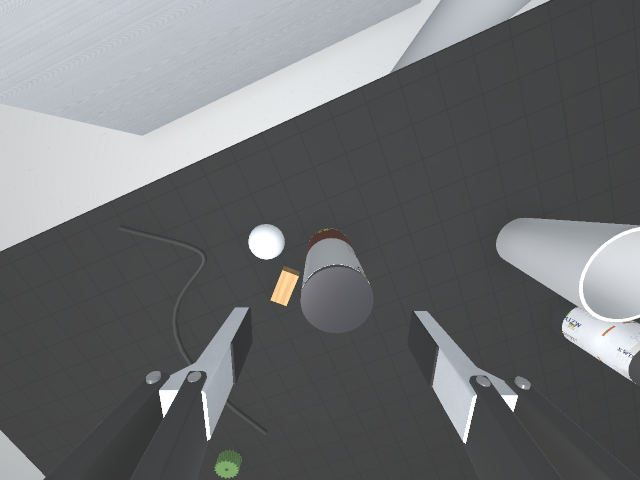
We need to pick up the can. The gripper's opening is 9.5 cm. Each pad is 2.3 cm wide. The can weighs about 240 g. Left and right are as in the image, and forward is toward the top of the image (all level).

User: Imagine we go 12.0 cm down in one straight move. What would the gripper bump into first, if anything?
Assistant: Nothing
